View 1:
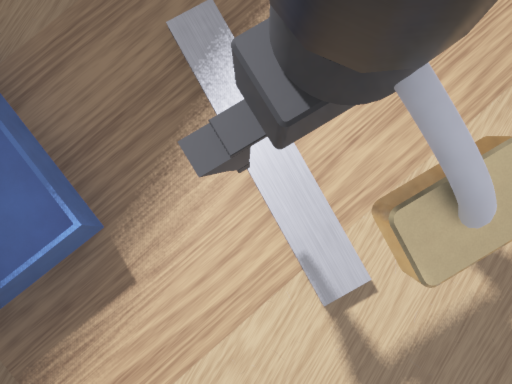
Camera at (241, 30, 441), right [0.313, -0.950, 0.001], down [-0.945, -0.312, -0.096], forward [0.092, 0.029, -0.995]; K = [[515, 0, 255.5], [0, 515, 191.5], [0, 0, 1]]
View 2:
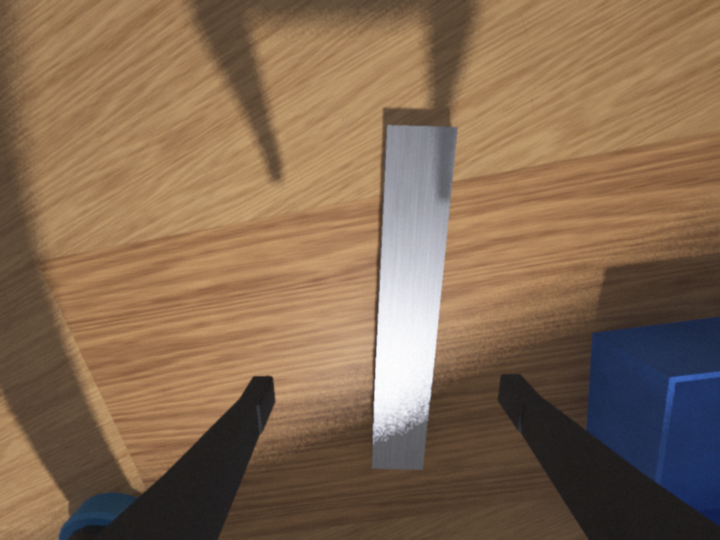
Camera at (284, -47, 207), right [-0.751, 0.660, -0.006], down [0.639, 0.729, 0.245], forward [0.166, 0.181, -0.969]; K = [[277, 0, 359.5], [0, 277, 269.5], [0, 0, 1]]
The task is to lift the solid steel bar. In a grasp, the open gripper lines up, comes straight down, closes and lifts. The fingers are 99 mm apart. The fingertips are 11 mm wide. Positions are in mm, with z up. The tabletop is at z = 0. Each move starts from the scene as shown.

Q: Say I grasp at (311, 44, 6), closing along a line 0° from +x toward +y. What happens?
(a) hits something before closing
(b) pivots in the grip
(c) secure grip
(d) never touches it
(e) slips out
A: e

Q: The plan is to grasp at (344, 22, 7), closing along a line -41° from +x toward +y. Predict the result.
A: A finger hits the solid steel bar on the way in.

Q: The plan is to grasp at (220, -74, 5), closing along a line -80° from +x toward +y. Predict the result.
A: A finger catches its edge, and pushes it aside.

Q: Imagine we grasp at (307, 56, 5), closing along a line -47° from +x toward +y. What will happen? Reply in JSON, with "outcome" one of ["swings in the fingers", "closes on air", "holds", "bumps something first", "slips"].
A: {"outcome": "holds"}

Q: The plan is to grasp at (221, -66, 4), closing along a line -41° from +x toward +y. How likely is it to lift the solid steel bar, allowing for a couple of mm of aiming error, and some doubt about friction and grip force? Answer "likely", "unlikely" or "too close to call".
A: unlikely

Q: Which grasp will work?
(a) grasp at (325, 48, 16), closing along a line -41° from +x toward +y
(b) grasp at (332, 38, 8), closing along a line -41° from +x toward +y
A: (b)

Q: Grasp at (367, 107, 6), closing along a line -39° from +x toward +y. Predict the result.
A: It swings in the fingers, since they grip too far from its center of mass.

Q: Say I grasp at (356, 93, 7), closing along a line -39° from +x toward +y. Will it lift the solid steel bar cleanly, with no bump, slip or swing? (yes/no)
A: no

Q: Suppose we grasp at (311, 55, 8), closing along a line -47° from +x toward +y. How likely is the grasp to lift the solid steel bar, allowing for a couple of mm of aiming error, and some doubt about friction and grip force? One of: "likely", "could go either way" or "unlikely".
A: likely
